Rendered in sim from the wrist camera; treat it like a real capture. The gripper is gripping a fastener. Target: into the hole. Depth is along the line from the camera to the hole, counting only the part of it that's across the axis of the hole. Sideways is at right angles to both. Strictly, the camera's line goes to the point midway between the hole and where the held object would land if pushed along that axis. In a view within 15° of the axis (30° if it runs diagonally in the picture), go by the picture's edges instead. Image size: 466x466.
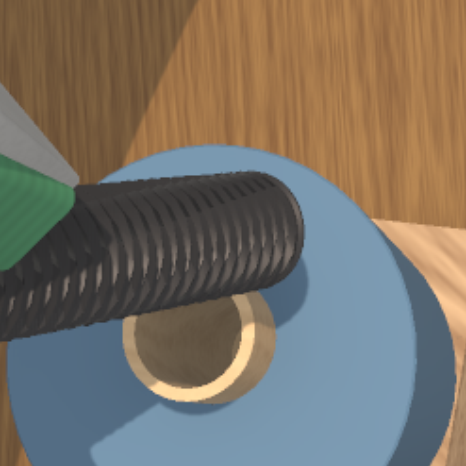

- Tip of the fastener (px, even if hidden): (258, 230)
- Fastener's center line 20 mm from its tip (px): (163, 244)
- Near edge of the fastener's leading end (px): (300, 252)
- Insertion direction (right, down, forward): [0.29, 0.00, 0.96]
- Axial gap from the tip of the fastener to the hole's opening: 10.7 mm
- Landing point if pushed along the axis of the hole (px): (277, 242)
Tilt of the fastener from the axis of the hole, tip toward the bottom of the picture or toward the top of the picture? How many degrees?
20 degrees up
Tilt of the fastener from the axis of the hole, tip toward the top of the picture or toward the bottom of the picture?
Up
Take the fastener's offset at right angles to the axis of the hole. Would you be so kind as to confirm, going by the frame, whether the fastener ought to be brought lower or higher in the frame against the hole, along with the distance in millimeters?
Lower, 16.9 mm
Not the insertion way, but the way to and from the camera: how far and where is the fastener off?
7.1 mm too close to the camera
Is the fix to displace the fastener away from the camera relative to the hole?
Yes
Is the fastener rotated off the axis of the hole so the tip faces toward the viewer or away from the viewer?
Toward
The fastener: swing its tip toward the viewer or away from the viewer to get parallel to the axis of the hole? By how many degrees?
15 degrees away
